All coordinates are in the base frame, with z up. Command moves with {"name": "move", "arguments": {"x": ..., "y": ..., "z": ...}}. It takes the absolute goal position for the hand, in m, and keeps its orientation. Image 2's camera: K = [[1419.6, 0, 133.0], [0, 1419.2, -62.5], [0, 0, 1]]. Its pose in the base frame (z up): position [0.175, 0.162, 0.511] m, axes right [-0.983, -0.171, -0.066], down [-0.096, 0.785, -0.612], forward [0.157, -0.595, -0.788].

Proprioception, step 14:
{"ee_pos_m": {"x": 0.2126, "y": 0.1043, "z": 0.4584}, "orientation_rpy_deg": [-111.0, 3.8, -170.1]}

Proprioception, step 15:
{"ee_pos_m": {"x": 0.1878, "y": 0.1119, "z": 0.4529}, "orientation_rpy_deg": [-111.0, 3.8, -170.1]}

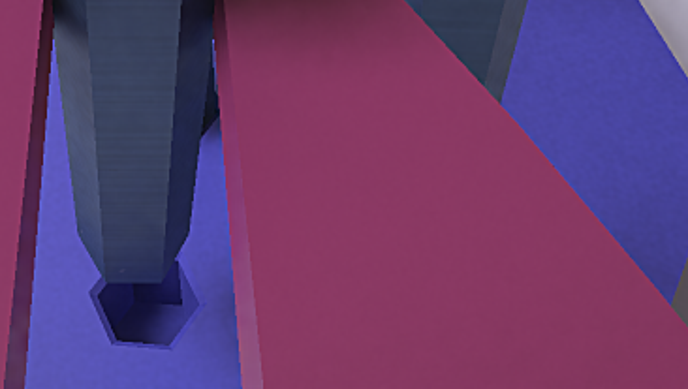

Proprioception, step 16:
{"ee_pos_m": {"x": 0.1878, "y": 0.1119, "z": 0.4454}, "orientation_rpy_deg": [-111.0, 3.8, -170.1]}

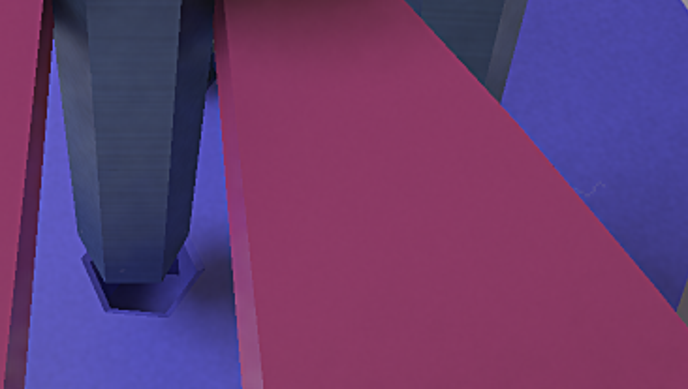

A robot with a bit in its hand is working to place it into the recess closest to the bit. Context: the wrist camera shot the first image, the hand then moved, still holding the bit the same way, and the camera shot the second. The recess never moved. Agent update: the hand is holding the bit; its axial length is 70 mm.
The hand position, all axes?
{"x": 0.1878, "y": 0.1119, "z": 0.4454}

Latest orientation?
[-111.0, 3.8, -170.1]

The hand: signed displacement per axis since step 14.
{"x": -0.0248, "y": 0.0076, "z": -0.0130}
